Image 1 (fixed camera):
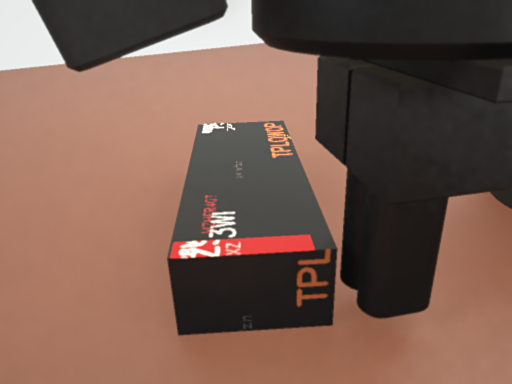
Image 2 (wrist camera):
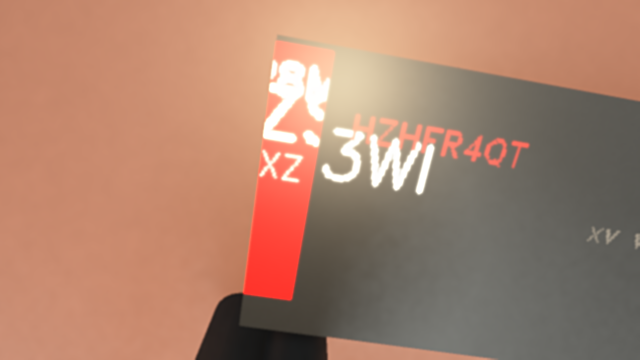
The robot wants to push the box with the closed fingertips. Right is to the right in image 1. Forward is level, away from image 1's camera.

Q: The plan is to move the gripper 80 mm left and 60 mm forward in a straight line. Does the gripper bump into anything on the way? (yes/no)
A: yes
